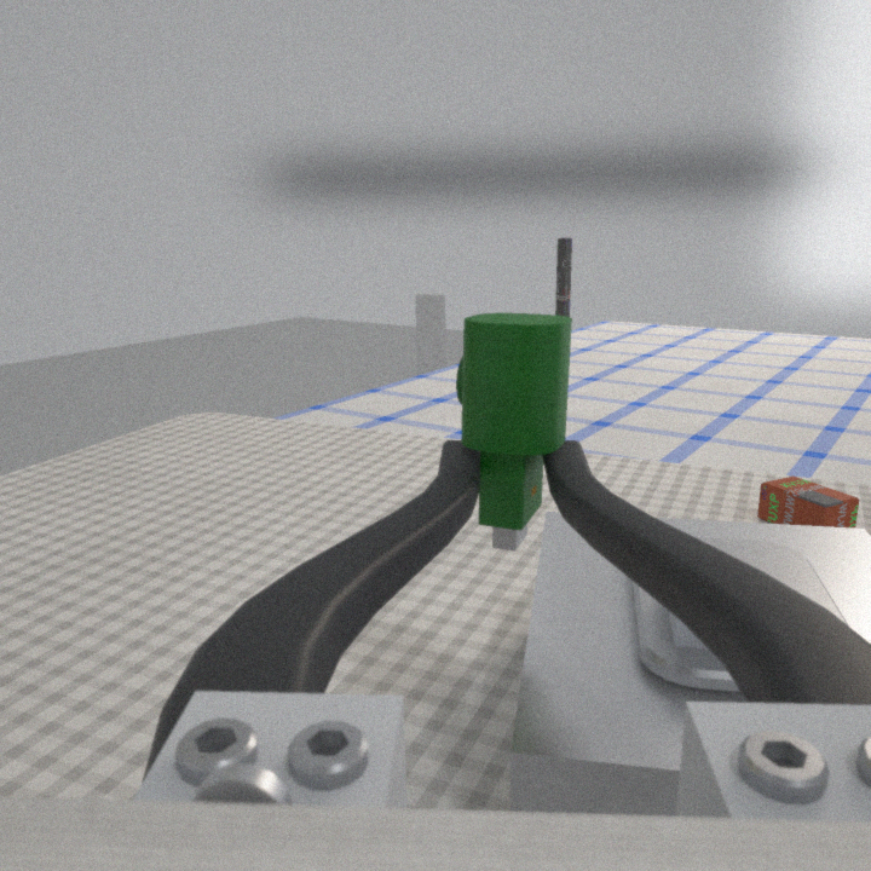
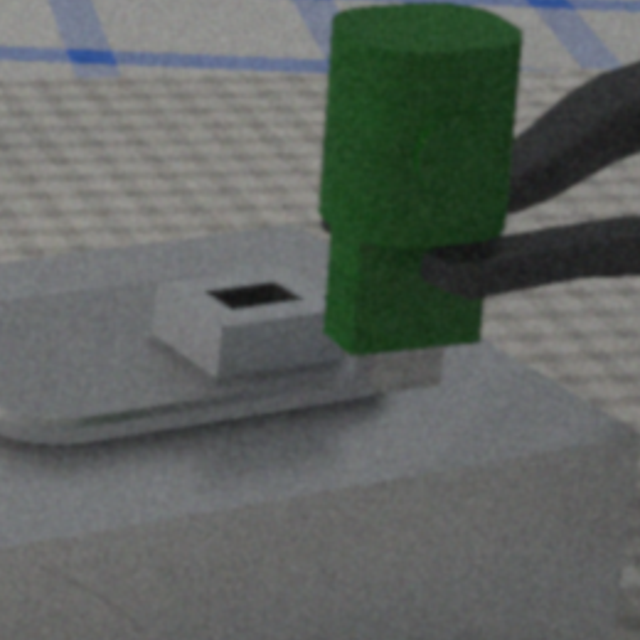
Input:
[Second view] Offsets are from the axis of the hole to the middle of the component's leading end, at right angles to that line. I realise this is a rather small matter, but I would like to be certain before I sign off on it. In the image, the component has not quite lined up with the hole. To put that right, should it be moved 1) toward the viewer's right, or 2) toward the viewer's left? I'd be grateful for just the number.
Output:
2

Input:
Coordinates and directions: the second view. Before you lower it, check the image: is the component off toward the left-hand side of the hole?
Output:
No

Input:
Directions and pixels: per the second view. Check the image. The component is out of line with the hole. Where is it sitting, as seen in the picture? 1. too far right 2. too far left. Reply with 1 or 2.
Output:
1

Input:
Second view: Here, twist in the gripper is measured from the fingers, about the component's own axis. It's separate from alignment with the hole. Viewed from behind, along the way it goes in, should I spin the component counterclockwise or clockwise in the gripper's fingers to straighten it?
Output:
counterclockwise

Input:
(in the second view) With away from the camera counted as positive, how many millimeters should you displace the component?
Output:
31 mm

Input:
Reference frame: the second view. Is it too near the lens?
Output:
Yes

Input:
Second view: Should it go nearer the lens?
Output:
No

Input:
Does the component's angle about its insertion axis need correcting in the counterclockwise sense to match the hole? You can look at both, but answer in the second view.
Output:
Yes.

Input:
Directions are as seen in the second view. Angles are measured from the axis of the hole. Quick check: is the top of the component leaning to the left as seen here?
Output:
Yes.

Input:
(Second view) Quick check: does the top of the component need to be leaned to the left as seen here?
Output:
No.
